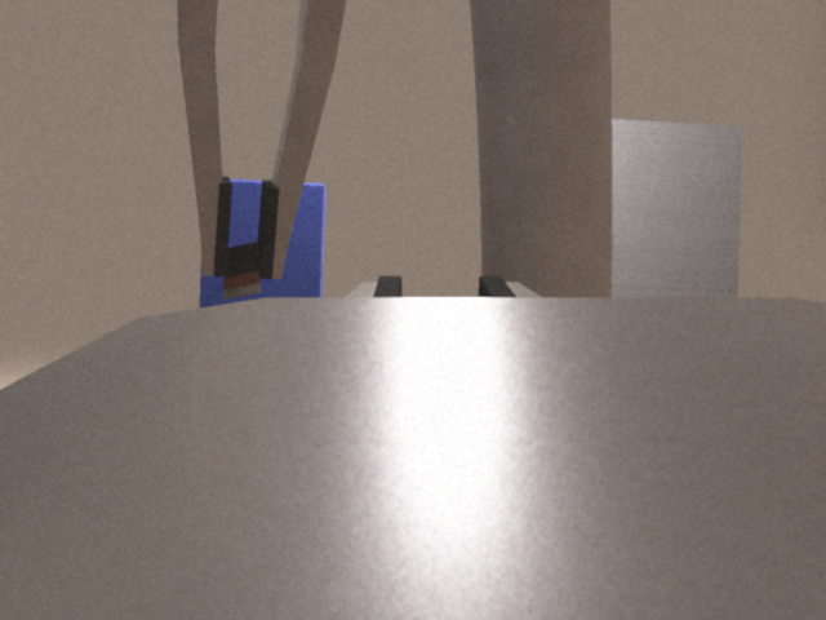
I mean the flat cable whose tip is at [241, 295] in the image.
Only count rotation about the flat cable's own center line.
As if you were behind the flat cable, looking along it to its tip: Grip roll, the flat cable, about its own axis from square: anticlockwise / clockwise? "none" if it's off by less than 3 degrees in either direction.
Clockwise
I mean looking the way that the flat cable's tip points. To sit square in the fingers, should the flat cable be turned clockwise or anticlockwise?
Anticlockwise
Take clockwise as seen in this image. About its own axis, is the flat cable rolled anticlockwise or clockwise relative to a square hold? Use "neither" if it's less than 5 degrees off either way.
Anticlockwise
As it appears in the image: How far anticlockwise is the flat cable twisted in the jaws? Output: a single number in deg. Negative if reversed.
24
